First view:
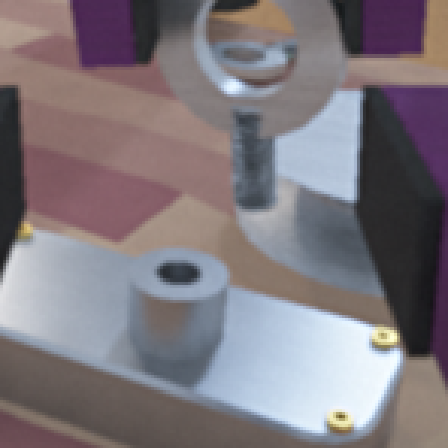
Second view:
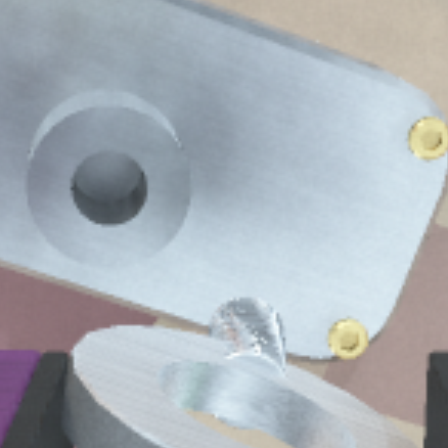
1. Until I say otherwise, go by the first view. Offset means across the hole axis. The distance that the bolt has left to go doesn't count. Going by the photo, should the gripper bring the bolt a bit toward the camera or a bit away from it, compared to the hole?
A bit away from the camera, 11.3 mm.
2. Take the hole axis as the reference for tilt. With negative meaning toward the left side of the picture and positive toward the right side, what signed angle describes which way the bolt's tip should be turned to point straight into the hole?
-6°
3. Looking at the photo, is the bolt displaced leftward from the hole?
No
